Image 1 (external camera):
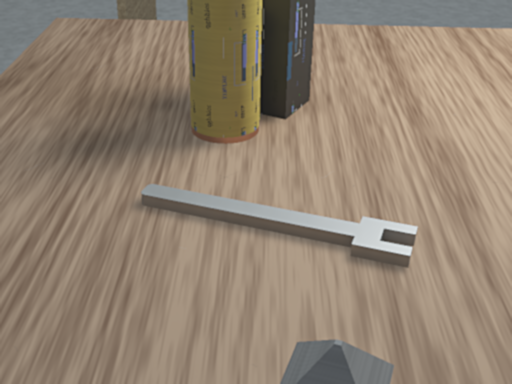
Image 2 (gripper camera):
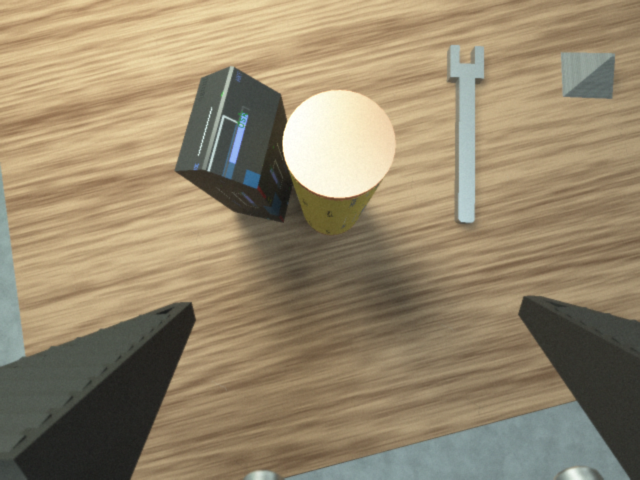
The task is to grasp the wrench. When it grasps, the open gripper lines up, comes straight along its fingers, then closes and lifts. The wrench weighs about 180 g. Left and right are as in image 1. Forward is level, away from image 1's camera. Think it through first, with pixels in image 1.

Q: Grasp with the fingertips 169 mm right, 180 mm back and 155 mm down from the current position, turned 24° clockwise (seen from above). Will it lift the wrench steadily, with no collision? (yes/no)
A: Open fingertips: (340, 265) and (428, 190)
Their height above the table: 17 mm
Way in: clear.
Between the pads: nothing. They close 8 mm short of it.
Answer: no
